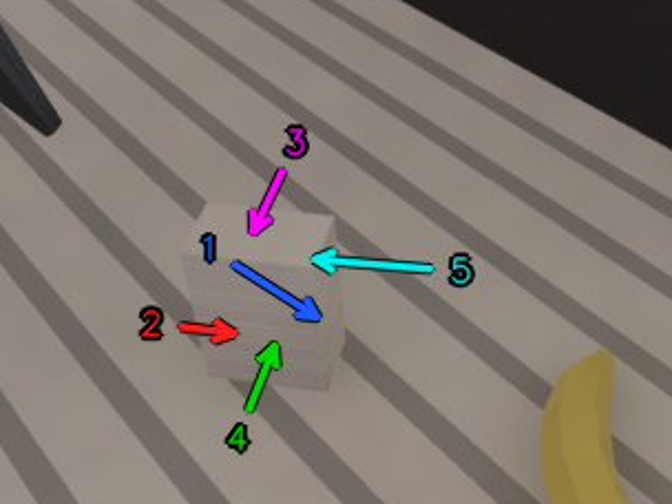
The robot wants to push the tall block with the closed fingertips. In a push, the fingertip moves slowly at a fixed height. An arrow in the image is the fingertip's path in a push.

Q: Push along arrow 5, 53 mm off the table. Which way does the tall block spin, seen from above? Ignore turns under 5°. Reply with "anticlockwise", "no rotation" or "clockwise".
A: anticlockwise
